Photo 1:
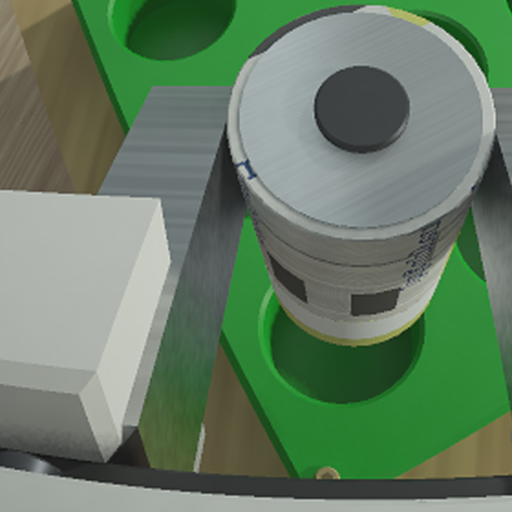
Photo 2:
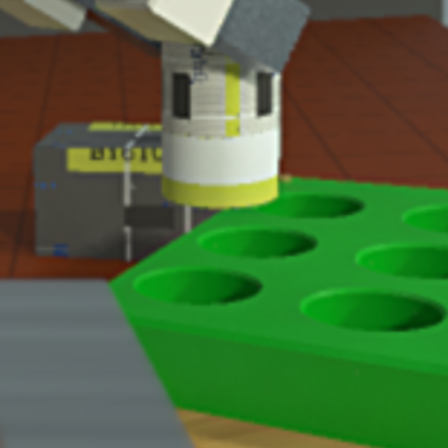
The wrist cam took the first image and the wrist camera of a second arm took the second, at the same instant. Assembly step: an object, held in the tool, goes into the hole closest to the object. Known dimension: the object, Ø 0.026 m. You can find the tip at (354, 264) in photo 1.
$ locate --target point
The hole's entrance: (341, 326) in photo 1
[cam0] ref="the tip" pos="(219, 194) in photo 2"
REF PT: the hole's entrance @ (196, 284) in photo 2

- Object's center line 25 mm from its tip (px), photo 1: (357, 206)
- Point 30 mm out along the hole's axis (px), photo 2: (196, 165)
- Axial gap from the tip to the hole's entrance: 22 mm
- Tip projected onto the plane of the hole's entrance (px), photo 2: (218, 282)
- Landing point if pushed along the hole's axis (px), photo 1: (352, 299)
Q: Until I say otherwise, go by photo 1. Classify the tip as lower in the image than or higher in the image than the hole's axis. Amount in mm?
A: 5 mm higher
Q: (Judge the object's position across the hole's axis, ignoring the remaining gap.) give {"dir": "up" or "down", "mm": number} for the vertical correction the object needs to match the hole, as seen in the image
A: {"dir": "down", "mm": 5}
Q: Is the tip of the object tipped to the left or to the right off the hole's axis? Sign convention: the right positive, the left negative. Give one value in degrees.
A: 0
